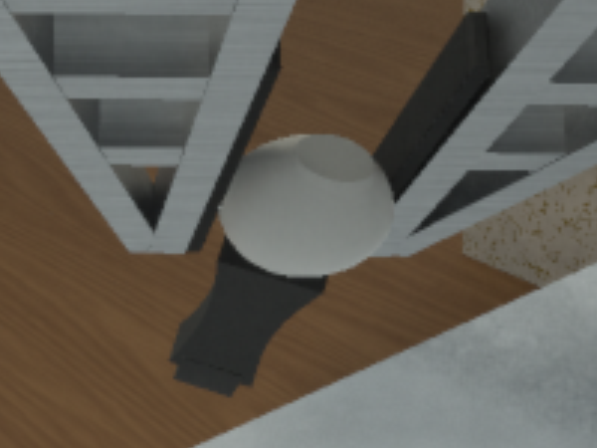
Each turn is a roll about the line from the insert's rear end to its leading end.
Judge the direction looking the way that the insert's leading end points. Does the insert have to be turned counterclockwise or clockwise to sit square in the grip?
counterclockwise
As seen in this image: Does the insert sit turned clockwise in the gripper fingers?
yes
